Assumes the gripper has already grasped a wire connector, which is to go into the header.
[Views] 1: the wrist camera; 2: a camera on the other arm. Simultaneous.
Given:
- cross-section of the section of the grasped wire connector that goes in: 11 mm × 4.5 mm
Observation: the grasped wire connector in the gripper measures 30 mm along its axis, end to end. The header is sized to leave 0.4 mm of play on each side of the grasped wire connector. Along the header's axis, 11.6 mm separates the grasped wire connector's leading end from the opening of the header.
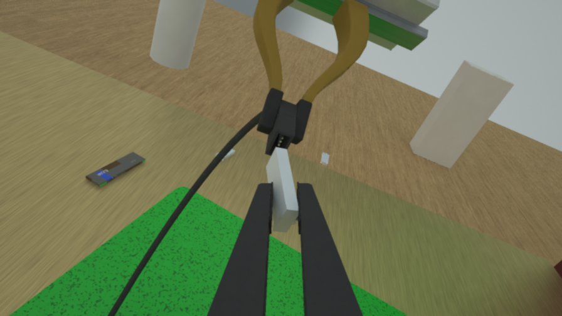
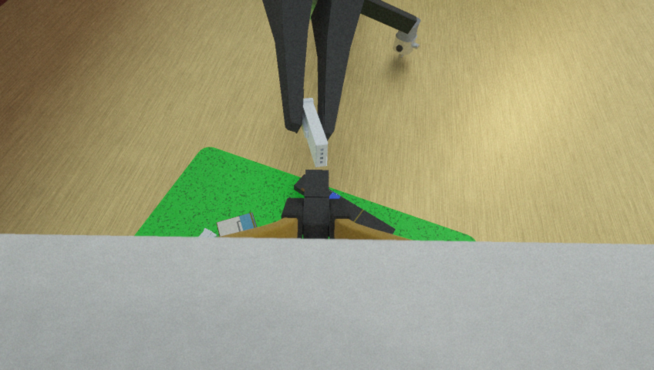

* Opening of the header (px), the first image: (279, 145)
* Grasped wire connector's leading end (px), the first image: (276, 157)
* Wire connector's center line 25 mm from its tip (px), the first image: (284, 210)
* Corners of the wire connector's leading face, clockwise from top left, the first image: (275, 146), (286, 148), (276, 167), (265, 166)
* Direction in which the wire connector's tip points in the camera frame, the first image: [-0.13, -0.71, 0.69]
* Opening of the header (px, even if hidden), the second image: (316, 183)
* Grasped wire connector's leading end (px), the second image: (321, 156)
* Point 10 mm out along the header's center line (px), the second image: (317, 164)
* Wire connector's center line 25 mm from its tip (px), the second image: (308, 117)
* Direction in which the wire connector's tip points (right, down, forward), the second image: [0.22, 0.69, -0.68]
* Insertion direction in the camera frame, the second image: [0.00, 0.71, -0.70]
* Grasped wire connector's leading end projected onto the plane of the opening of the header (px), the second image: (321, 177)
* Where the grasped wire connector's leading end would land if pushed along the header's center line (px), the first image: (278, 139)
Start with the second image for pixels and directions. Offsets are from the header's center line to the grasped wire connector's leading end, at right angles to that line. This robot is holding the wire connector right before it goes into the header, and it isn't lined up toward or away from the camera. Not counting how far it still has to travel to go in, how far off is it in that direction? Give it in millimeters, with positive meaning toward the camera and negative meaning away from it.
+2.9 mm
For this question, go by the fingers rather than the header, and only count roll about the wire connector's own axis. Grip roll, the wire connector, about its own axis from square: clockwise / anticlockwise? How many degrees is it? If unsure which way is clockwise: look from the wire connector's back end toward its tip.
Clockwise, 22°
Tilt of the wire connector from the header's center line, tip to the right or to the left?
Right
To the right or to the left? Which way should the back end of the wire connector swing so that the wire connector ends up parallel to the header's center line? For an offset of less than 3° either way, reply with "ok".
Right
